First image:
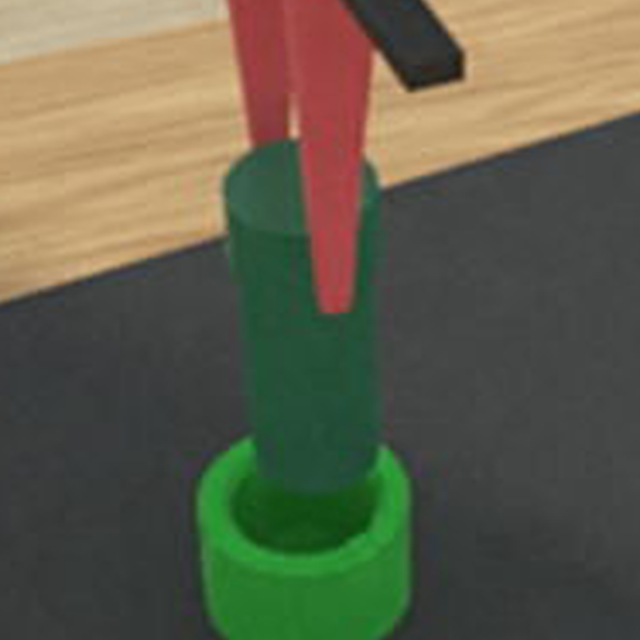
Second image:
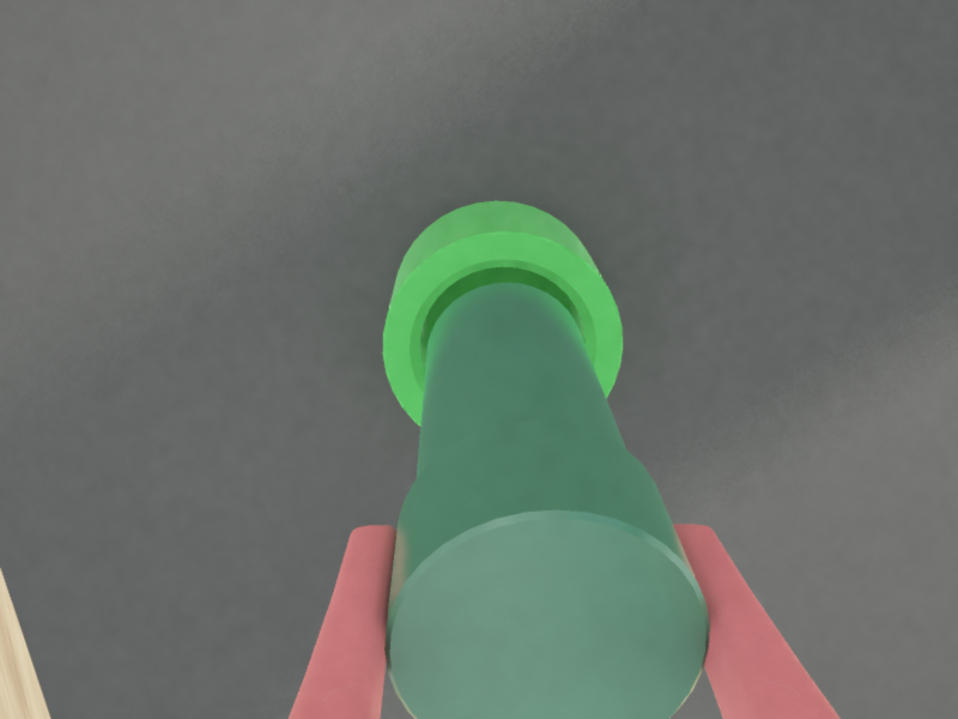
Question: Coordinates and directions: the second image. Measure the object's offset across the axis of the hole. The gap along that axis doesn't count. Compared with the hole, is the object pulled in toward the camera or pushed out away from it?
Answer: Pulled in

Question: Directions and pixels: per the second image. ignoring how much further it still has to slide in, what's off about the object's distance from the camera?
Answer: it's too close
